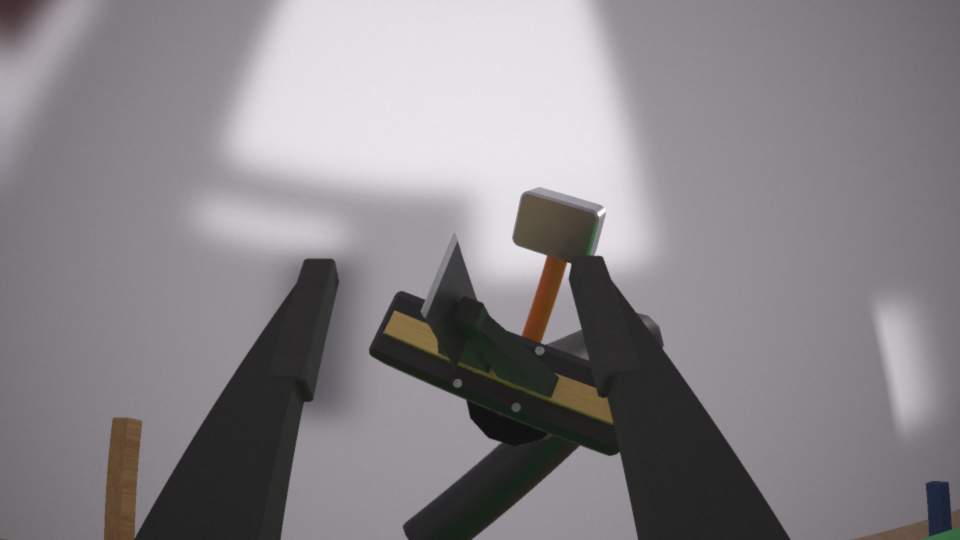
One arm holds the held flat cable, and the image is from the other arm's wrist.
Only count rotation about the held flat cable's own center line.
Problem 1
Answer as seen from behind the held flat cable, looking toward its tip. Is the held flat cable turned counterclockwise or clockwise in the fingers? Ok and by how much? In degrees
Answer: clockwise, 6 degrees
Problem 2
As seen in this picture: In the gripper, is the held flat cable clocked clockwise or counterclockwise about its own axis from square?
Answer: counterclockwise
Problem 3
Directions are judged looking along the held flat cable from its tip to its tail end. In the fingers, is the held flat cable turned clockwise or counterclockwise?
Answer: counterclockwise
